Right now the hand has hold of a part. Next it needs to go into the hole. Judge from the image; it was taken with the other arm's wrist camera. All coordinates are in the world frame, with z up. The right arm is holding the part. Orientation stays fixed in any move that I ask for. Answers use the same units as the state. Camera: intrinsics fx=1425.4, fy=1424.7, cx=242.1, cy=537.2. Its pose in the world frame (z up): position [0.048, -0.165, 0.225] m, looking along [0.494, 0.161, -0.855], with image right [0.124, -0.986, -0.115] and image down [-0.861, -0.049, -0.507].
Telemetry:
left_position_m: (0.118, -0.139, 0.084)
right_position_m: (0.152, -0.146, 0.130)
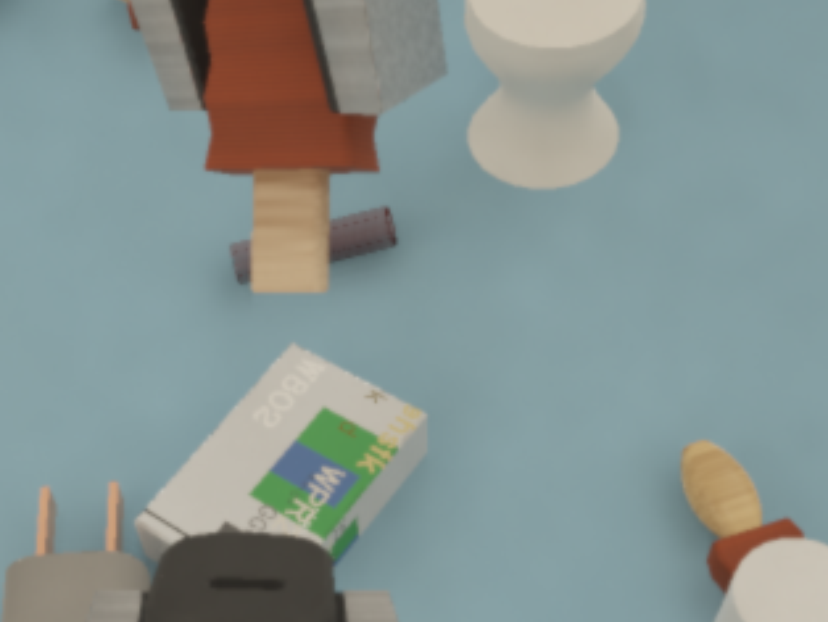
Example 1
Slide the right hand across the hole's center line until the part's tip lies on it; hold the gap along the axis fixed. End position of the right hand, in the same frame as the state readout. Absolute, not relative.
(0.151, -0.143, 0.131)
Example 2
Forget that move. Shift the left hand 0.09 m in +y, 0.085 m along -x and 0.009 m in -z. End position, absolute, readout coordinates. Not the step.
(0.033, -0.049, 0.075)
